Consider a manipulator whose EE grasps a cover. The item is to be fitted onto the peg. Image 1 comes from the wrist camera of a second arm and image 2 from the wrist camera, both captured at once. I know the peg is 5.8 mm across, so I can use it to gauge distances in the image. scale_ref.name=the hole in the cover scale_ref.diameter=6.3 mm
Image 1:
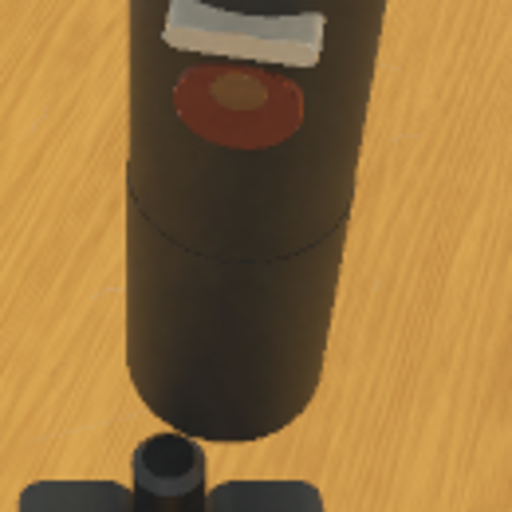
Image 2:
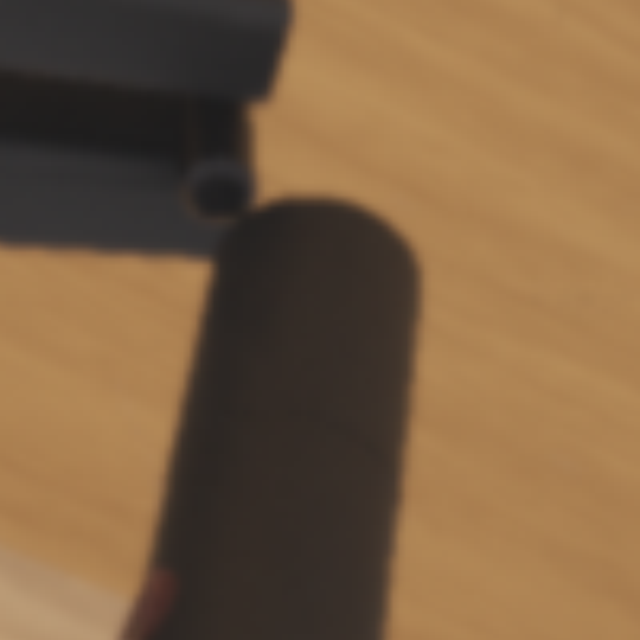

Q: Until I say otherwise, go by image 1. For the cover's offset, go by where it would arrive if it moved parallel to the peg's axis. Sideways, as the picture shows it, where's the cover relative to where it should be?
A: Too far right
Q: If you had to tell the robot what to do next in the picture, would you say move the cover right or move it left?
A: I'd say move it left.
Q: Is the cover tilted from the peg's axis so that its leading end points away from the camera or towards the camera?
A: away
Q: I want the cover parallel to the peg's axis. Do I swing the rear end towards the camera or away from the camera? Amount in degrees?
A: 9° away
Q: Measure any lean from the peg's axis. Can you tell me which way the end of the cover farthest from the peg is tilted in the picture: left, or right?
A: Right
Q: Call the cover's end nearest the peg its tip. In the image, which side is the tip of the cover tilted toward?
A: Left
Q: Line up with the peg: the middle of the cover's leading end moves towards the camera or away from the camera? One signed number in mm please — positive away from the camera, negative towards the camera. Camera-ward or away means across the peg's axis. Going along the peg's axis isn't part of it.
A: -8.6
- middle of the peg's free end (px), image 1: (168, 456)
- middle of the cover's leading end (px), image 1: (224, 354)
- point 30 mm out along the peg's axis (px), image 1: (165, 174)
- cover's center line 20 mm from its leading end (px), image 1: (237, 207)
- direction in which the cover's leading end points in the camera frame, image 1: [-0.01, 0.70, 0.72]
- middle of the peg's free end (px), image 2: (219, 197)
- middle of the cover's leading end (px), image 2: (316, 279)
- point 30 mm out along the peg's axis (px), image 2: (231, 471)
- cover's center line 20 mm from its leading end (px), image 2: (288, 455)
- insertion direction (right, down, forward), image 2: [0.01, -0.54, 0.84]
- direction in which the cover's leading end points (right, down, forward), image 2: [0.17, -0.53, 0.83]
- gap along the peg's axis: 1.6 mm
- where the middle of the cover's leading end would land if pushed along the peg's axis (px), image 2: (315, 266)
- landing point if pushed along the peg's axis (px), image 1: (223, 366)
